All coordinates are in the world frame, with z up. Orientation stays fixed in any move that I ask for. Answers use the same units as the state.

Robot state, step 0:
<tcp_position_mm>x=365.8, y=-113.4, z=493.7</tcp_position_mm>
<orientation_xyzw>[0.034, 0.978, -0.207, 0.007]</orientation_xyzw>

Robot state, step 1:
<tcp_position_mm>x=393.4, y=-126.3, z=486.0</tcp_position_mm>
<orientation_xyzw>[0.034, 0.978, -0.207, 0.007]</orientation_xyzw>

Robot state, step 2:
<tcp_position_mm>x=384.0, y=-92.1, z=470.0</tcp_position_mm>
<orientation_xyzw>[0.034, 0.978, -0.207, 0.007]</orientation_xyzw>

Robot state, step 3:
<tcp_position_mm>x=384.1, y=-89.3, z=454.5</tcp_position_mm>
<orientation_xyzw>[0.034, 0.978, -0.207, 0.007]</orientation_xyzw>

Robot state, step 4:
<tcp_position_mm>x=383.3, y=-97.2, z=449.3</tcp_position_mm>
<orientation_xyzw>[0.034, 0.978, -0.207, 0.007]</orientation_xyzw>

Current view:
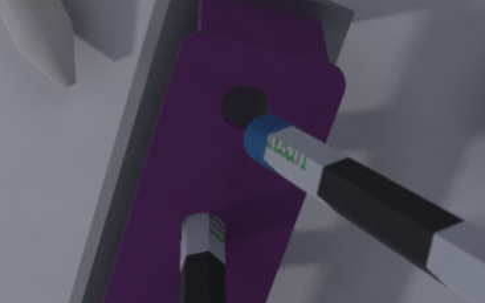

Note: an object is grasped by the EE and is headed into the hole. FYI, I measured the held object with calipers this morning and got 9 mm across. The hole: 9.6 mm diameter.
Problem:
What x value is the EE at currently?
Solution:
383.3
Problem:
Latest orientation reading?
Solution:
[0.034, 0.978, -0.207, 0.007]
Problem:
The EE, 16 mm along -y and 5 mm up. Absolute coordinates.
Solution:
x=383.3, y=-113.2, z=454.3
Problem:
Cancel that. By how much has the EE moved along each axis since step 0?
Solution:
x=17.5, y=16.2, z=-44.4
